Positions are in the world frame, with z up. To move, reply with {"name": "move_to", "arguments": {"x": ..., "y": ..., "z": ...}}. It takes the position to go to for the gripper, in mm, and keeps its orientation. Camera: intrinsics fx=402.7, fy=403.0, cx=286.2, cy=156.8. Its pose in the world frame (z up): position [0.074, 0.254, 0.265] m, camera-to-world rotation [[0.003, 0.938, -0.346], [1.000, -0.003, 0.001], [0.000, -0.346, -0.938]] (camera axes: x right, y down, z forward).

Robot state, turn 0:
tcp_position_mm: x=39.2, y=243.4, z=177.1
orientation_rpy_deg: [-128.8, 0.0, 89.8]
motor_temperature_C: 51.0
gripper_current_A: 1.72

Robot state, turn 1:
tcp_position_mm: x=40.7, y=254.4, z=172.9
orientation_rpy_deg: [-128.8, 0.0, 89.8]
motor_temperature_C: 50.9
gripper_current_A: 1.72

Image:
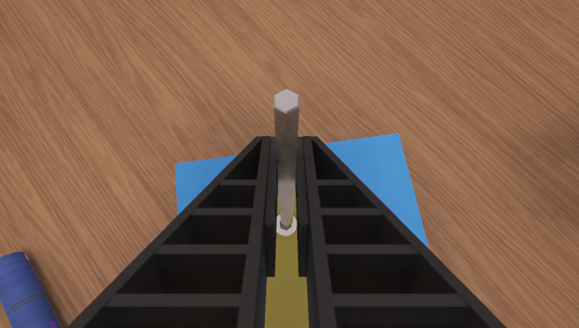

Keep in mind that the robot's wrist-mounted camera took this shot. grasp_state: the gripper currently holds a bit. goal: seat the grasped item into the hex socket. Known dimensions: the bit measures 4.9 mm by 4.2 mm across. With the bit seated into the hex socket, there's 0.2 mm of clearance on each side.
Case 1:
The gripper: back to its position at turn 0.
{"name": "move_to", "arguments": {"x": 39.2, "y": 243.4, "z": 177.1}}
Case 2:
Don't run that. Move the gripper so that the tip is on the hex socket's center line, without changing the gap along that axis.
{"name": "move_to", "arguments": {"x": 38.4, "y": 253.9, "z": 172.9}}
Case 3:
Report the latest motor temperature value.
50.9 C
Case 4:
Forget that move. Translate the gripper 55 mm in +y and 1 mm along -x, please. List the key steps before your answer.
Now at x=40.7, y=254.4, z=172.9
Move by x=-1.0, y=55.0, z=0.0
x: 40.7 - 1.0 = 39.7
y: 254.4 + 55.0 = 309.4
z: 172.9 + 0.0 = 172.9
=> {"name": "move_to", "arguments": {"x": 39.7, "y": 309.4, "z": 172.9}}
